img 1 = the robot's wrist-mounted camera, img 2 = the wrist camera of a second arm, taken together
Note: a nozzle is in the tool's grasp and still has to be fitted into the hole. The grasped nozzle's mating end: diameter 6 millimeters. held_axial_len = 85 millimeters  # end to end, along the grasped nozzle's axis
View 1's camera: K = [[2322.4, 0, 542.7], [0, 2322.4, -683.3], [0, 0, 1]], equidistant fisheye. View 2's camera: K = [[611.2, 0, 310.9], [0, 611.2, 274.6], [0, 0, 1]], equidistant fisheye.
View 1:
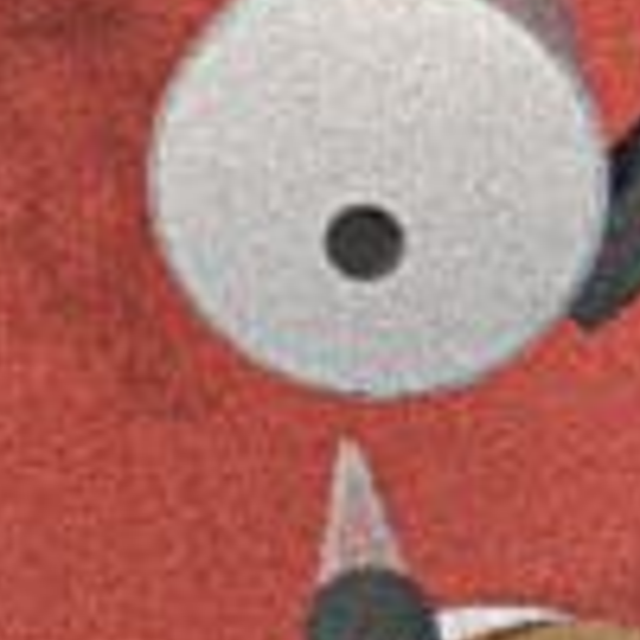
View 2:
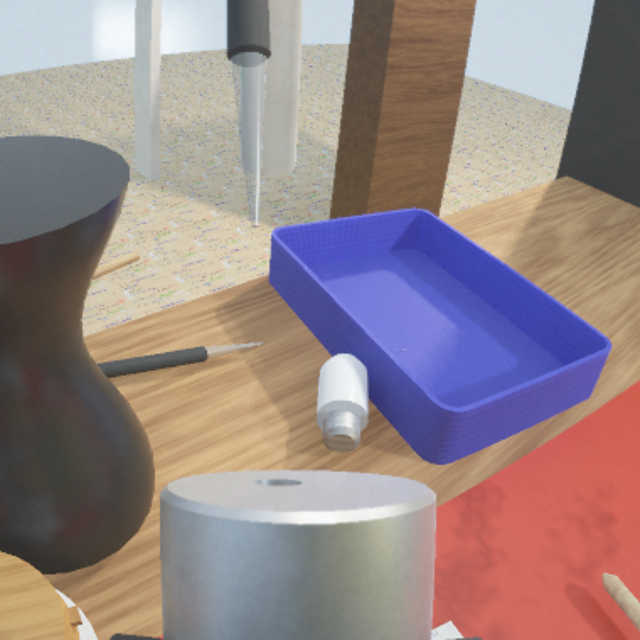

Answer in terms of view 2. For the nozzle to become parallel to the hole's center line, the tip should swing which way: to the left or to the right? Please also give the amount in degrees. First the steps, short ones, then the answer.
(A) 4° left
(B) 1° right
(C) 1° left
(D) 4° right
Tip at [255, 226]
30 mm back along its center line: [248, 52]
If it were straight, that would be at [262, 57]
The difference has a component of 13.3 px to the left
At about 5.93 px/mm, that's 13.3 / 5.93 = 2.2 mm
Its rear end leans asin(2.2 / 30) = 4° that way, so its tip points to the right
=> A
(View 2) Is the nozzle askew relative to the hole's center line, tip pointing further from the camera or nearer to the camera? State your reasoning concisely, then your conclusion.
Tip at [255, 226]
30 mm back along its center line: [248, 52]
If it were straight, that would be at [262, 57]
The difference has a component of 5.7 px nearer to the camera
At about 3.02 px/mm, that's 5.7 / 3.02 = 1.9 mm
Its rear end leans asin(1.9 / 30) = 4° that way, so its tip points further from the camera
=> Further
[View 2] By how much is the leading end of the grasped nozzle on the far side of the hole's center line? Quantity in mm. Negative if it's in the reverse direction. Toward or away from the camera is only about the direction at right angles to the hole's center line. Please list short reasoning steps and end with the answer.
View 2: tip at [255, 226], hole at [278, 482]
View 1: tip at [348, 450], hole at [364, 243]
Let g be the gap along the axis, d the offset away from view 2's camera, and s the offset to the right in view 2
s ≈ -4.1 mm
In view 2 it looks 38.2 mm out along the axis: 0.99 g + 0.15 d = 38.2
In view 1 it looks 14.0 mm out along the axis: 0.25 g + 0.82 d - 0.51 s = 14.0
Solving: g = 38.1 mm, d = 2.9 mm
=> 2.9
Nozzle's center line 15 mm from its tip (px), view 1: [358, 532]
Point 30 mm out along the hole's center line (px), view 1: [341, 346]
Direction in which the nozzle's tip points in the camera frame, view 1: [-0.12, 0.14, 0.98]
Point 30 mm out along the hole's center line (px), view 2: [281, 276]
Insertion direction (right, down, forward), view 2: [-0.01, 0.98, -0.19]
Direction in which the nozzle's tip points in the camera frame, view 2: [0.06, 0.99, -0.12]
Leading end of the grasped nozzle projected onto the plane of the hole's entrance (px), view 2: [250, 479]
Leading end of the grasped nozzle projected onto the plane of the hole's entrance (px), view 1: [376, 300]
